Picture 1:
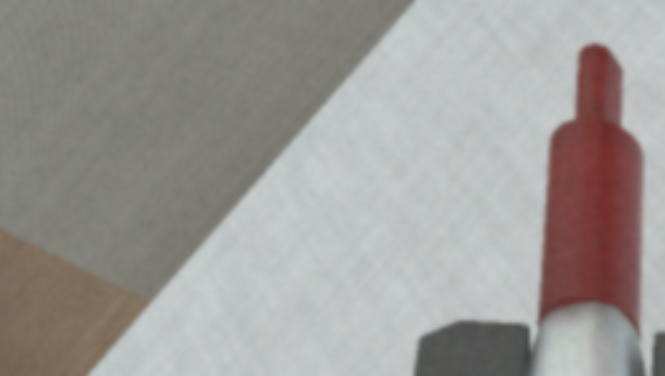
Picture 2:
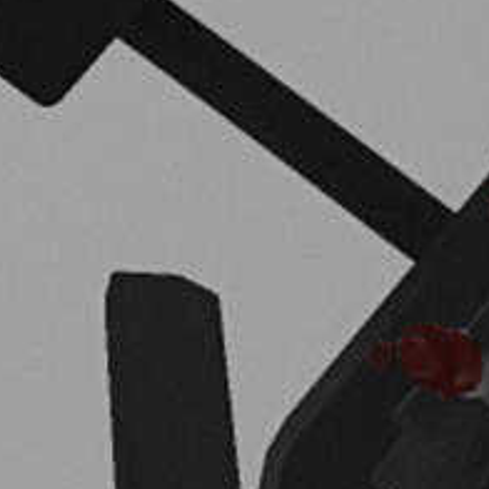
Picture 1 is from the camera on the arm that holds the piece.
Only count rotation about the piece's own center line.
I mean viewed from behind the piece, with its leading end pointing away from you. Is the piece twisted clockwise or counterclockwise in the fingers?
Counterclockwise

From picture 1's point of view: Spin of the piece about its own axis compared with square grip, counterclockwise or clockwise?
Counterclockwise

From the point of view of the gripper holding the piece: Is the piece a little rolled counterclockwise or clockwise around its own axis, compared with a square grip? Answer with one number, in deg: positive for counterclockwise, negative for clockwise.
26

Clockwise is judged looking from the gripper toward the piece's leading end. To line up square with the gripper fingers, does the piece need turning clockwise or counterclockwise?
Clockwise

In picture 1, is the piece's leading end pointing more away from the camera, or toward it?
Away
